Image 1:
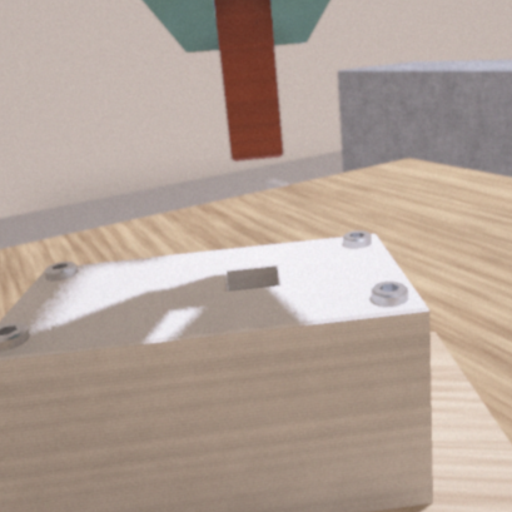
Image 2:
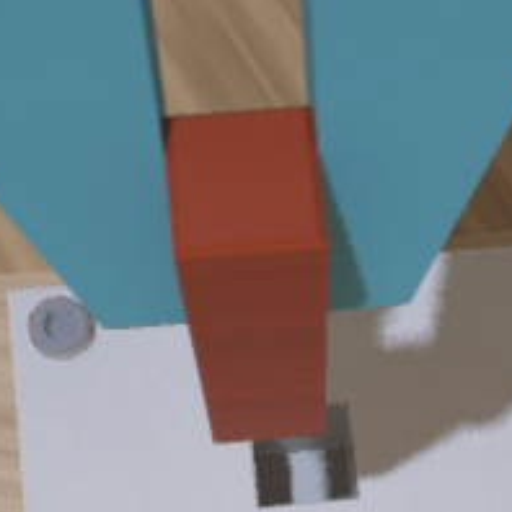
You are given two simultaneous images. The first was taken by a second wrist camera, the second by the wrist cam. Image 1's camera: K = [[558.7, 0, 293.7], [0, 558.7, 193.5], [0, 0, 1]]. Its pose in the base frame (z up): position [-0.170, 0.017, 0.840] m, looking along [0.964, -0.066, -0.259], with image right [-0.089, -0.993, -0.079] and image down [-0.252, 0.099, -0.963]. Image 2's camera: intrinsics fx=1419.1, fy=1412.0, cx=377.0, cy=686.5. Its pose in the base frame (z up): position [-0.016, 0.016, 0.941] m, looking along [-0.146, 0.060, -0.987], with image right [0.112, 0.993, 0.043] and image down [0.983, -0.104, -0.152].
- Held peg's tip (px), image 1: (257, 155)
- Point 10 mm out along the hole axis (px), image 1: (247, 230)

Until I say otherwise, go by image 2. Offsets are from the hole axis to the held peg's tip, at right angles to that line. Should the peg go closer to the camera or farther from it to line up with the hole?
Farther

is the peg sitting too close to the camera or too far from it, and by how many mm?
too close to the camera, 2 mm
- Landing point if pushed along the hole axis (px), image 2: (272, 472)
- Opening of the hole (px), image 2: (303, 453)

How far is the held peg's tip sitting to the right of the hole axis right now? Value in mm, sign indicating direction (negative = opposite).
-3

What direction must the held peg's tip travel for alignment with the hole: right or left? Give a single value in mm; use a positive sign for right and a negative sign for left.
3
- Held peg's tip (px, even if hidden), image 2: (264, 389)
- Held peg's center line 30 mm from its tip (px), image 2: (249, 232)
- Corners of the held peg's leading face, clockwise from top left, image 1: (236, 153), (277, 149), (280, 157), (235, 161)
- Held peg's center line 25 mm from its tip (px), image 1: (244, 22)
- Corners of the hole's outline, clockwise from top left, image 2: (248, 410), (348, 400), (359, 497), (258, 506)

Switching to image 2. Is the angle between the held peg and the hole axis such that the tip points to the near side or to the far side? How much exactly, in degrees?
0.0 degrees
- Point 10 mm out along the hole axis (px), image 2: (303, 422)
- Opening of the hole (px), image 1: (252, 277)
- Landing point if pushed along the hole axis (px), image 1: (268, 272)
